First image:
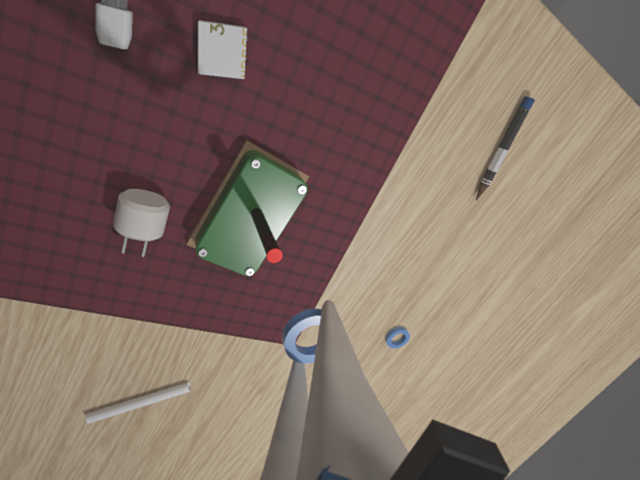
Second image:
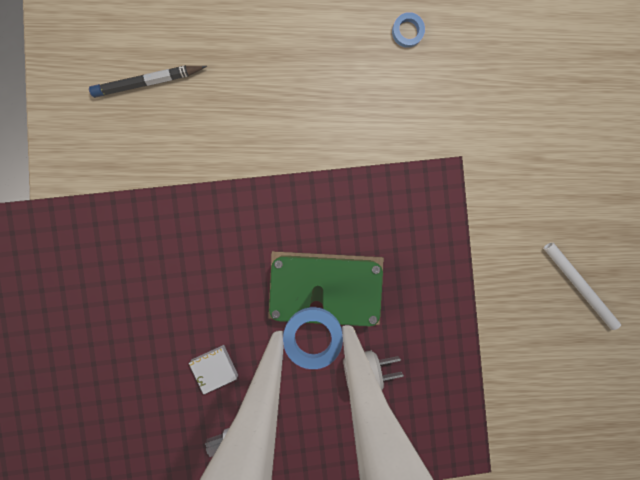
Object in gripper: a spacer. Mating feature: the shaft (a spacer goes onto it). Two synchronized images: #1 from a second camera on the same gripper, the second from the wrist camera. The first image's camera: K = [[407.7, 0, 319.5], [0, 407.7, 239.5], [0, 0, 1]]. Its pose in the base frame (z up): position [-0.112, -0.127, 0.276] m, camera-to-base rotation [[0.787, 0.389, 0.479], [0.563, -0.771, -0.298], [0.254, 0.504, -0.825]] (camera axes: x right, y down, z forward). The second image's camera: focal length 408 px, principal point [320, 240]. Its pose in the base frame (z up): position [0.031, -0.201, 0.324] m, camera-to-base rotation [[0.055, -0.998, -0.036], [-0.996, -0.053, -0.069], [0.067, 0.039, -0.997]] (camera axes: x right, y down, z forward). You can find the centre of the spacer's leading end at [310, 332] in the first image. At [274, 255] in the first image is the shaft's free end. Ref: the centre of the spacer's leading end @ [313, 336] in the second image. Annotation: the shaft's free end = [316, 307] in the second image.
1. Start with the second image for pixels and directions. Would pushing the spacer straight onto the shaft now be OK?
Yes. It's lined up and straight, so slide it straight on.
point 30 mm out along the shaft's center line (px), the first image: [286, 284]
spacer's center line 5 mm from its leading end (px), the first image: [313, 339]
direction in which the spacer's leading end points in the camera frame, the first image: [-0.29, -0.45, 0.85]
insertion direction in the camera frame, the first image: [-0.30, -0.44, 0.85]
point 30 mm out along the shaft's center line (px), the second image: [315, 319]
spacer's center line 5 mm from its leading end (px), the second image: [313, 339]
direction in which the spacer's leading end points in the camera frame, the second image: [0.01, -0.04, 1.00]
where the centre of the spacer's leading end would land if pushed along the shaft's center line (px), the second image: [316, 305]
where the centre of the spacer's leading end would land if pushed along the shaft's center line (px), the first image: [277, 256]
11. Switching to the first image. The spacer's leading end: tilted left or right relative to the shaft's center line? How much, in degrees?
0°
